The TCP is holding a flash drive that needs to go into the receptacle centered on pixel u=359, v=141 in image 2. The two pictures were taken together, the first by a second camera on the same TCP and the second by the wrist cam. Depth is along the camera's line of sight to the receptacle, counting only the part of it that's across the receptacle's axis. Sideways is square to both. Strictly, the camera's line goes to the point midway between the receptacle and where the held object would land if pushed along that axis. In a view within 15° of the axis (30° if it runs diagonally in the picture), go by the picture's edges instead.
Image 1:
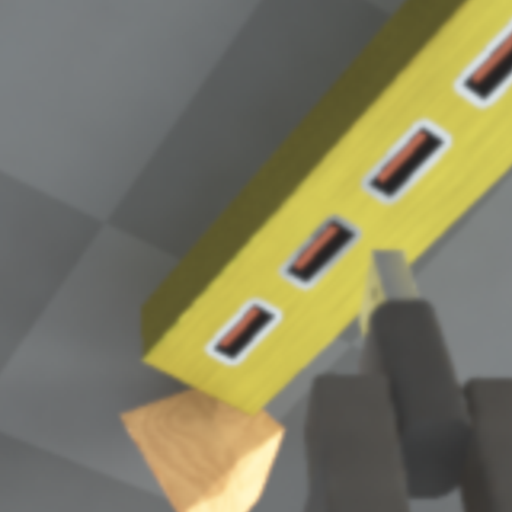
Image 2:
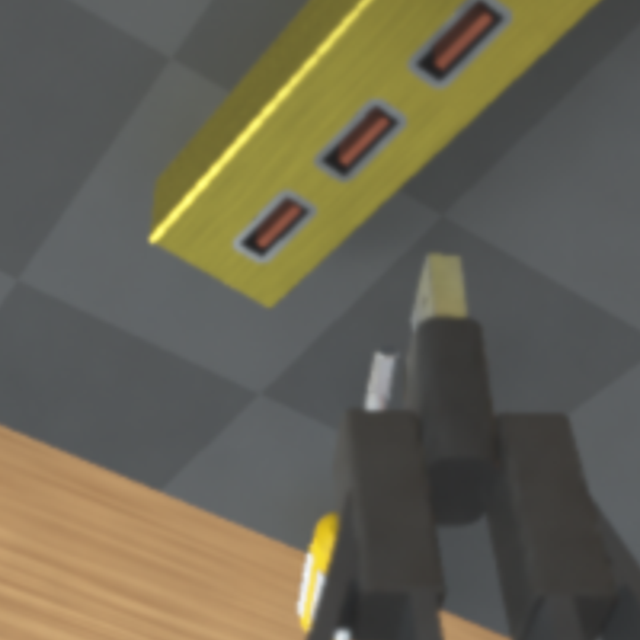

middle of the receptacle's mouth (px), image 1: [406, 162]
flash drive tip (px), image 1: [380, 284]
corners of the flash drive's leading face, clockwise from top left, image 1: [371, 248], [404, 247], [389, 318], [358, 318]
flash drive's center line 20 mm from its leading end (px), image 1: [407, 377]
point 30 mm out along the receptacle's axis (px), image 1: [443, 279]
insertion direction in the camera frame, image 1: [-0.02, -0.72, 0.69]
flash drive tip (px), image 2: [435, 287]
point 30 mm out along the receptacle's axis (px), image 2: [368, 276]
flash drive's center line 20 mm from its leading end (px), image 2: [446, 398]
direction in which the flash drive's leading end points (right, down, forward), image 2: [0.07, -0.81, 0.59]
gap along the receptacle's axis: 31 mm
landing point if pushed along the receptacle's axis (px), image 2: [419, 145]
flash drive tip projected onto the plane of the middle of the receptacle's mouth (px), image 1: [348, 161]
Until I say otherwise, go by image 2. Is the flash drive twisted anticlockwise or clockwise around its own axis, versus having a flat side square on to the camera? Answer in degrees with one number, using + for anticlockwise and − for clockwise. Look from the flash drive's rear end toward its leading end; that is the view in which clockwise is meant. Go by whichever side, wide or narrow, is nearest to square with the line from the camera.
-14.6
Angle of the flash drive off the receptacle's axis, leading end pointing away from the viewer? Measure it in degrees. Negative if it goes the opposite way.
-0.9
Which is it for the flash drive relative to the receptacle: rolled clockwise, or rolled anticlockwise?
anticlockwise
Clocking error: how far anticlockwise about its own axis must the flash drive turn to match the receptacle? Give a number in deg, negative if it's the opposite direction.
-33.7
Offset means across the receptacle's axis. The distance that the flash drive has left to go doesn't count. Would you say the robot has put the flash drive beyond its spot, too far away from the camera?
Yes
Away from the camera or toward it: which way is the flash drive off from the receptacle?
away
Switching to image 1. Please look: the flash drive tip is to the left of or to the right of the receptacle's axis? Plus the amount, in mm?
8 mm left
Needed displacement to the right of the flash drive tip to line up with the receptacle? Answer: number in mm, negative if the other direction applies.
+8
